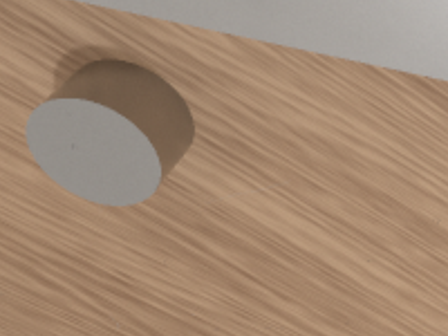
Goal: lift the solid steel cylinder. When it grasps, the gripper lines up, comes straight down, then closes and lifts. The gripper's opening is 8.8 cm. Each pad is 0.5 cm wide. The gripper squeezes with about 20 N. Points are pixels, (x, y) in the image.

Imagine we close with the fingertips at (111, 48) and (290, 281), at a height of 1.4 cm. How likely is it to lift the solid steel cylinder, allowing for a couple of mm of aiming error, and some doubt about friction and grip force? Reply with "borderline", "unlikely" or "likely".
unlikely
